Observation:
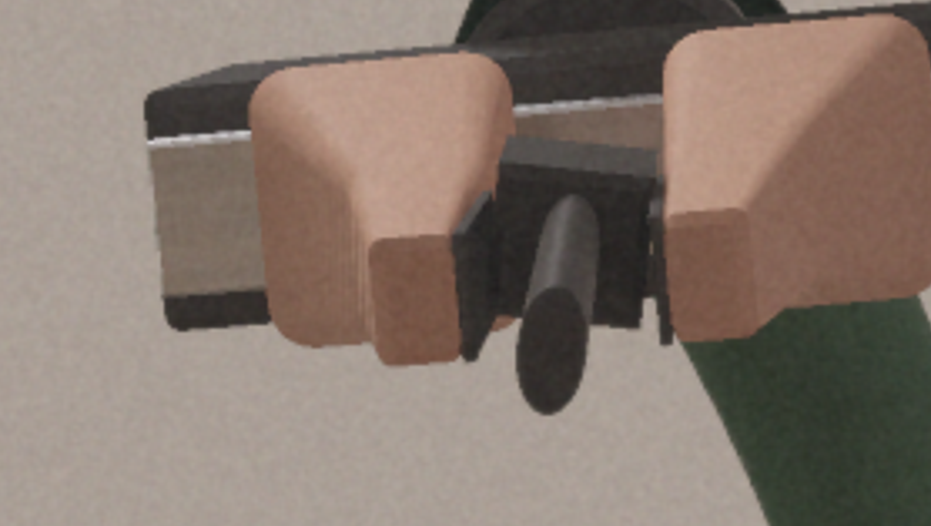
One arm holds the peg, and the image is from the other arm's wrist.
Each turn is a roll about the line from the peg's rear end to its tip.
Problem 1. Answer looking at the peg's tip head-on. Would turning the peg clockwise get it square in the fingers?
No
